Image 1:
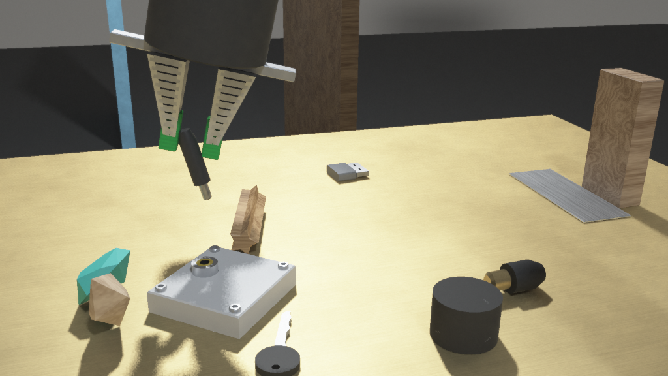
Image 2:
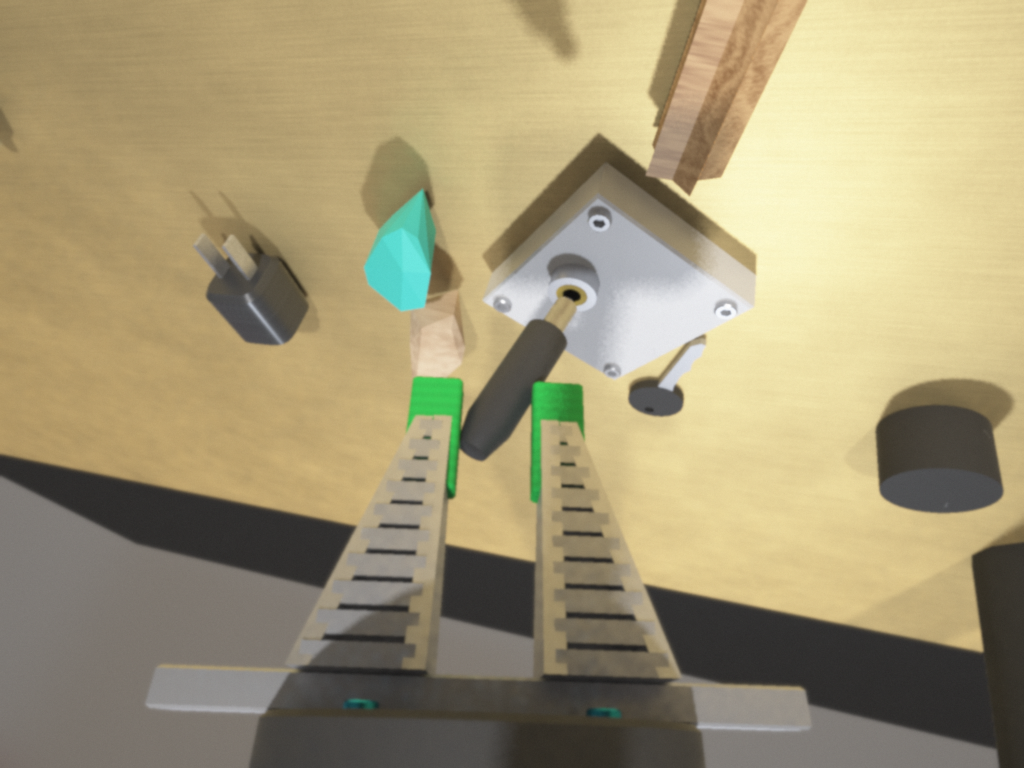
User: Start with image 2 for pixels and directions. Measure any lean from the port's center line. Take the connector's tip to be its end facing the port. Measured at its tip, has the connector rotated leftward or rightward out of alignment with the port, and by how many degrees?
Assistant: Rightward, 15°
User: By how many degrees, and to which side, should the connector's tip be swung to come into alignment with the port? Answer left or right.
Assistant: 15 degrees, left
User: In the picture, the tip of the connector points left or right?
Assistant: right
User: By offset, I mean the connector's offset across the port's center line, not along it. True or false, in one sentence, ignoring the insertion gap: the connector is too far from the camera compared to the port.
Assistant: False, it is not too far from the camera.
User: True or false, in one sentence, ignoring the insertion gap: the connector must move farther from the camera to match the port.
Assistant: True, it must move farther from the camera.
